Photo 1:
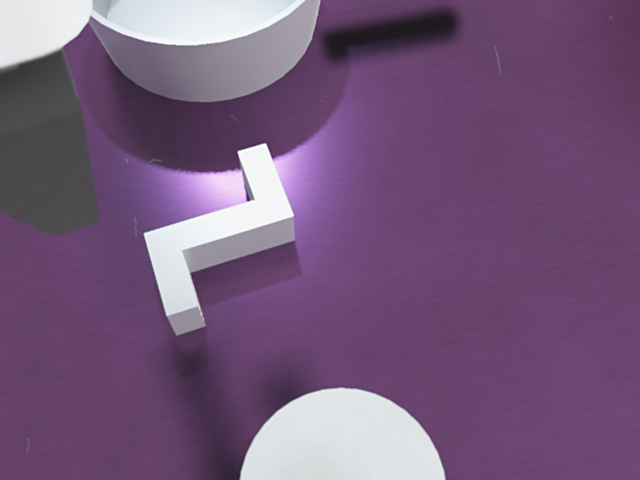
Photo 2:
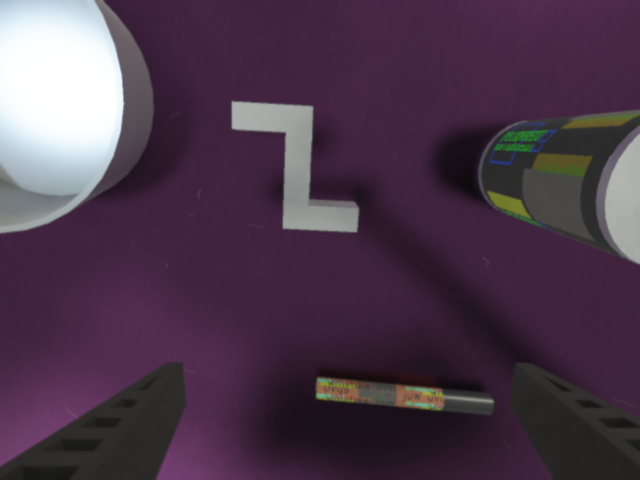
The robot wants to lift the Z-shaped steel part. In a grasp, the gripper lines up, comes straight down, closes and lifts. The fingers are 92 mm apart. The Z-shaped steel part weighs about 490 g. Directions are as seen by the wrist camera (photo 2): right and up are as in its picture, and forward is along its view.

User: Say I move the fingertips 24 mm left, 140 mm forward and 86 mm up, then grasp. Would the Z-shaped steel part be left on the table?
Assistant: No

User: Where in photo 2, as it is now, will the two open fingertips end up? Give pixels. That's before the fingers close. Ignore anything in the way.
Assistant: (224, 168) and (366, 169)

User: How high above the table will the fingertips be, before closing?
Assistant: 21 mm

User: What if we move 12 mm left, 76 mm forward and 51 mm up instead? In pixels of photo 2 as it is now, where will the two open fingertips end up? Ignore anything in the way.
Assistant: (216, 216) and (407, 218)

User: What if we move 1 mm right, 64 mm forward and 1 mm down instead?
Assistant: (238, 331) and (443, 332)
